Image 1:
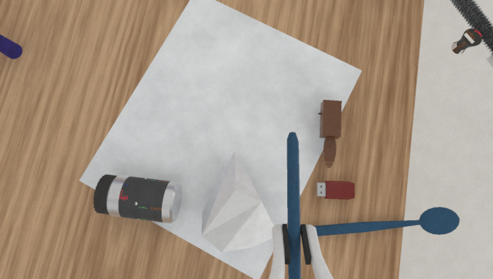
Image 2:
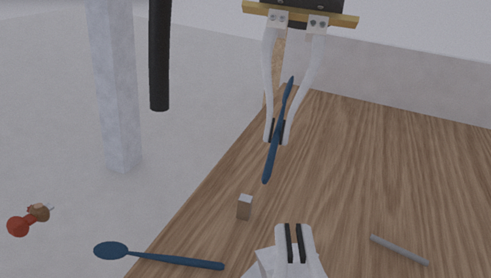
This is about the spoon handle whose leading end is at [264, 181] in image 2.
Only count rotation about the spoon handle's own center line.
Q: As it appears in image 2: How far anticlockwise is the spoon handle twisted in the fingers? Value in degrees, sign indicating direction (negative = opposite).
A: -13
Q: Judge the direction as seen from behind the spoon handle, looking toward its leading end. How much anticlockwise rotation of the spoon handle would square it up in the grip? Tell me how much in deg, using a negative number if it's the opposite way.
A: -13
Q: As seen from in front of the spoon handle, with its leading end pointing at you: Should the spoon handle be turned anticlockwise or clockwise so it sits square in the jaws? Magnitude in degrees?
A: anticlockwise, 13 degrees
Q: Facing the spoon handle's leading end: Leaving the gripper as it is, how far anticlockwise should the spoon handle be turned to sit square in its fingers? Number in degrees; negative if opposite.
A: 13
